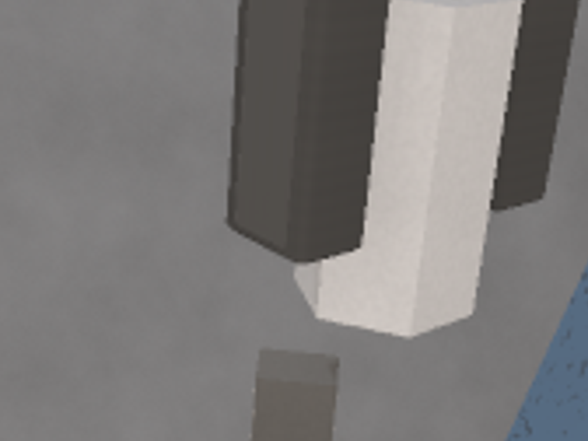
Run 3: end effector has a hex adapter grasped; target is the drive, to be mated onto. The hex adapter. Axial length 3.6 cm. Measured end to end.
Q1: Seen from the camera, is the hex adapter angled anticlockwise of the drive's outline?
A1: No

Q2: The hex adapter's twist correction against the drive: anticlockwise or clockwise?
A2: The twist correction is anticlockwise.

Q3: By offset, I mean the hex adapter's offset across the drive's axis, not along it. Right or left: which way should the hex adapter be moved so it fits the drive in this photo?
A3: left

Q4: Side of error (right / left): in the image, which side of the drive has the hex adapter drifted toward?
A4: Right

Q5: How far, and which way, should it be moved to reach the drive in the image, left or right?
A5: 8.9 mm left

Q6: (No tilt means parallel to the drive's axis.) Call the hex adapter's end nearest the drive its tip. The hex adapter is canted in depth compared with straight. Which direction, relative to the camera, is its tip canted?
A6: Away from the camera
